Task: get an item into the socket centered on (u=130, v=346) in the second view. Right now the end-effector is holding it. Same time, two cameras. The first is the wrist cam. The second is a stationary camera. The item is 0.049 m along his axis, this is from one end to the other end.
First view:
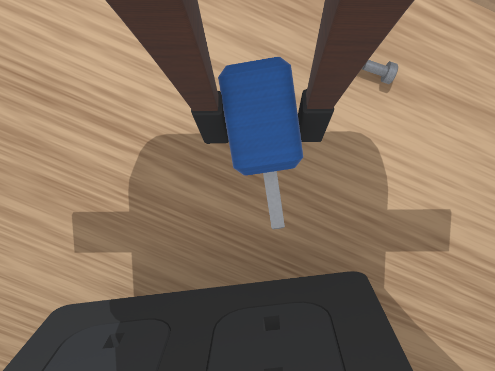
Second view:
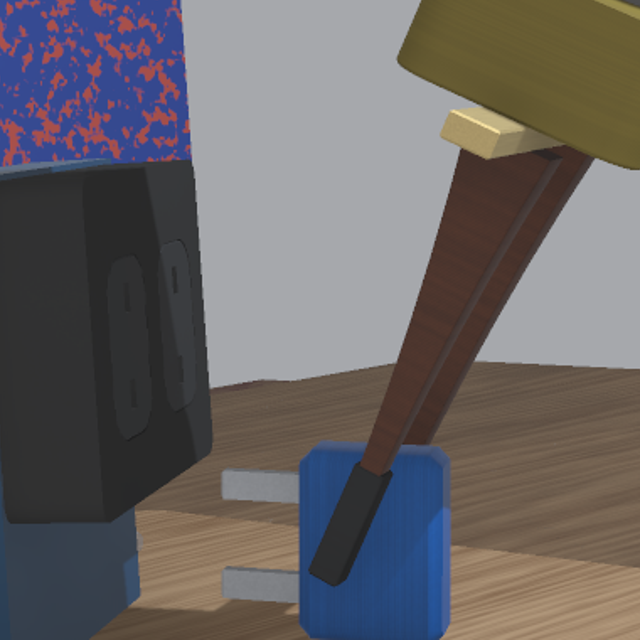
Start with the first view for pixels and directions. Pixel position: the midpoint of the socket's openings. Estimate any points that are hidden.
(272, 347)
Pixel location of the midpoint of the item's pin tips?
(277, 216)
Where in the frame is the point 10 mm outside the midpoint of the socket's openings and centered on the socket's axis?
(267, 313)
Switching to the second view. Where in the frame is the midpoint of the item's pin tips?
(223, 532)
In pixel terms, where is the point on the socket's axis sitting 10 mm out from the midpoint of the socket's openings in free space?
(172, 344)
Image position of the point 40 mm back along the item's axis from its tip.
(402, 543)
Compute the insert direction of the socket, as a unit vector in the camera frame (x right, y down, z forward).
[-0.95, 0.07, 0.31]
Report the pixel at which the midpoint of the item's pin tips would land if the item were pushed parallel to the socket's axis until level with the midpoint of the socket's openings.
(136, 533)
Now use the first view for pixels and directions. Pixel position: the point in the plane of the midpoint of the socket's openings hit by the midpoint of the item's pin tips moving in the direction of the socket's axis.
(284, 270)
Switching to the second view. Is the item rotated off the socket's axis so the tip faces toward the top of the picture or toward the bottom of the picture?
up
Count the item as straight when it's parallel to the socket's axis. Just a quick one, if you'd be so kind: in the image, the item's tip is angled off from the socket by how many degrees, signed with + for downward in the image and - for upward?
-4°
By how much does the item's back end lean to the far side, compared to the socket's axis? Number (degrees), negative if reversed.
1
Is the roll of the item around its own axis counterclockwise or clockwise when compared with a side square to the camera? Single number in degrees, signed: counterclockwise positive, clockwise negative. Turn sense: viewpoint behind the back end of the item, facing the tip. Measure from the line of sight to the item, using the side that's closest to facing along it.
11
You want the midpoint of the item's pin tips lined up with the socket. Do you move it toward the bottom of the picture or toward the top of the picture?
up
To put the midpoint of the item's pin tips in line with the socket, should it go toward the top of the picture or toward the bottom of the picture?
up
